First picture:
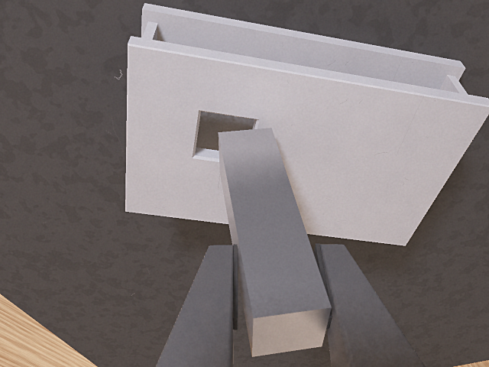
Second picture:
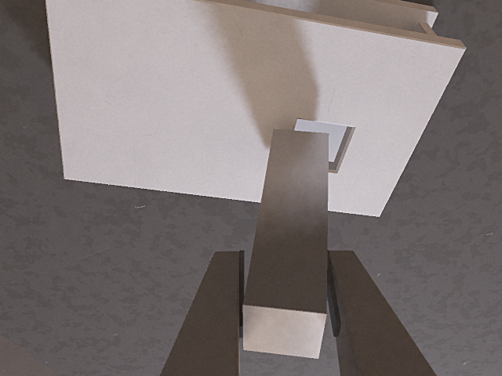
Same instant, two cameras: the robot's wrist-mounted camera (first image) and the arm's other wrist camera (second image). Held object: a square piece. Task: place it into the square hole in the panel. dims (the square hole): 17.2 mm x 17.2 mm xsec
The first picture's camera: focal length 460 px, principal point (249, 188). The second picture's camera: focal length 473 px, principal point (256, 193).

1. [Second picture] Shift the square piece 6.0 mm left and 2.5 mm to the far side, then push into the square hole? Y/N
No. That move goes the wrong way. Swing the square piece's tail end 8 degrees right and 3 degrees to the far side, pivoting on its tip. Turn it 10 degrees clockwise, as seen from its tail end. Move the square piece 6.0 mm right and 2.5 mm to the far side. Then guide it straight in.
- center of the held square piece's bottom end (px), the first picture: (244, 151)
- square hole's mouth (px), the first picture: (224, 139)
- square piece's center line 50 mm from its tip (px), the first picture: (277, 284)
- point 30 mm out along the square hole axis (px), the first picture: (221, 206)
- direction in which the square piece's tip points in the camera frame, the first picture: [-0.16, -0.68, 0.71]
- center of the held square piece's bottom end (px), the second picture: (299, 153)
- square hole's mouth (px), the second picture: (317, 147)
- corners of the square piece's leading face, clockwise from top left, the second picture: (273, 128), (328, 133), (323, 176), (271, 172)
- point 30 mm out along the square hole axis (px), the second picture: (331, 214)
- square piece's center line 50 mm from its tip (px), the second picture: (286, 284)
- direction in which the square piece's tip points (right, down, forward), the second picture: [0.12, -0.65, 0.75]
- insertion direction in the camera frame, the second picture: [-0.03, -0.67, 0.74]
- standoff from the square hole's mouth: 4.6 mm
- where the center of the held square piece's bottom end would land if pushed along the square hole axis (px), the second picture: (297, 144)
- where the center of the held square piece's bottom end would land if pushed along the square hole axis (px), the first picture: (244, 142)
